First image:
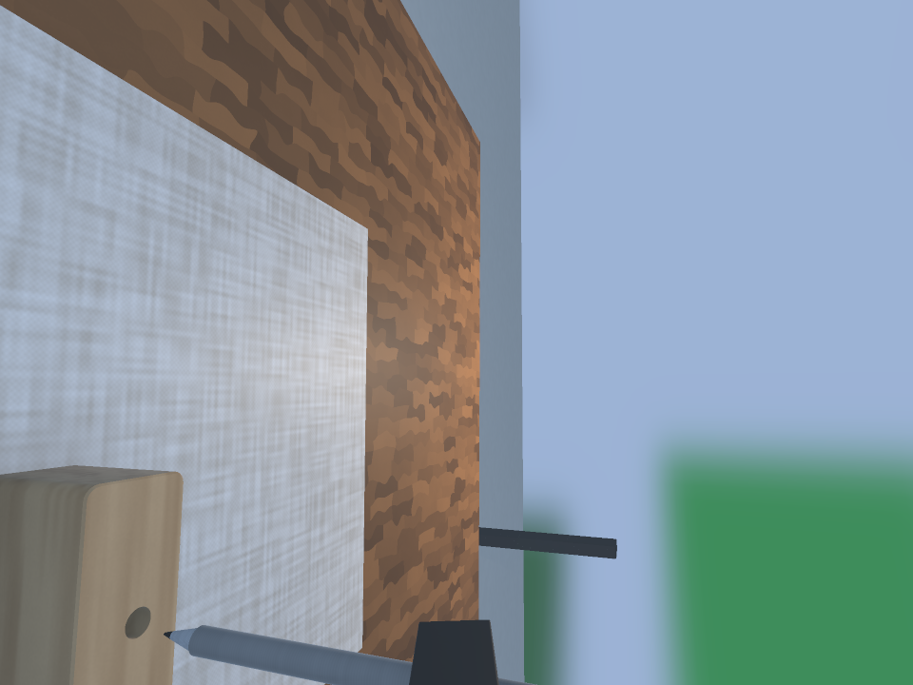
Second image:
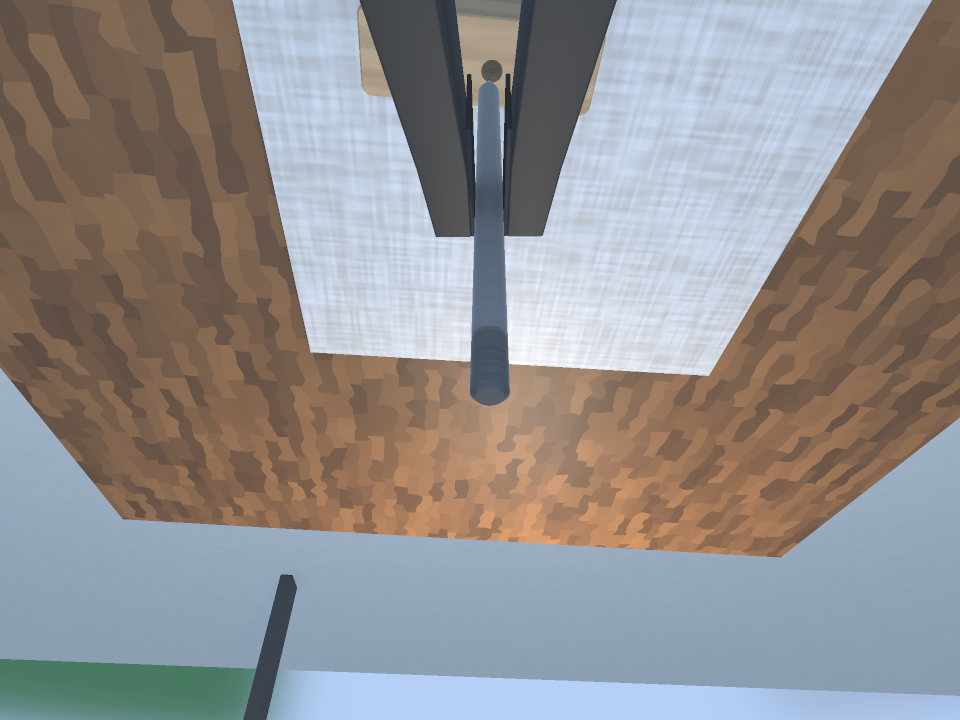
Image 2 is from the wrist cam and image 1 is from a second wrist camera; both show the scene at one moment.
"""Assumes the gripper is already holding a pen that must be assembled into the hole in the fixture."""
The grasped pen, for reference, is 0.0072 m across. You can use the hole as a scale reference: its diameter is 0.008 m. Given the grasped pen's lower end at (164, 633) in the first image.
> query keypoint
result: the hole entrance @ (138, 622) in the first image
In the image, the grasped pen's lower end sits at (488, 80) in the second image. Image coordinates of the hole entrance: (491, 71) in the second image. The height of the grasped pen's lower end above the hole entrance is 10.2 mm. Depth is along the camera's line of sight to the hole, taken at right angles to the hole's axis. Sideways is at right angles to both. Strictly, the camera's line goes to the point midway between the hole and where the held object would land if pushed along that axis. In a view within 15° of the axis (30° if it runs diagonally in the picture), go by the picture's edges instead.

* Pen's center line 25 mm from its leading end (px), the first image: (240, 648)
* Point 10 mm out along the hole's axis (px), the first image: (165, 627)
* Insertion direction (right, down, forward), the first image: [-0.95, 0.03, 0.32]
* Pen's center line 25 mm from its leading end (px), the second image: (488, 109)
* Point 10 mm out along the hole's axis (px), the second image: (492, 81)
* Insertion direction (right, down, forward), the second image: [0.01, -0.74, 0.68]
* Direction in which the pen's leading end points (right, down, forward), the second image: [0.01, -0.74, 0.68]
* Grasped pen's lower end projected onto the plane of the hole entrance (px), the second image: (488, 69)
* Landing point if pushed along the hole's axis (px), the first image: (136, 628)
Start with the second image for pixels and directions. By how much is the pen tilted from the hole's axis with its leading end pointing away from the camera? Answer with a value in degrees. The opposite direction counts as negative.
0
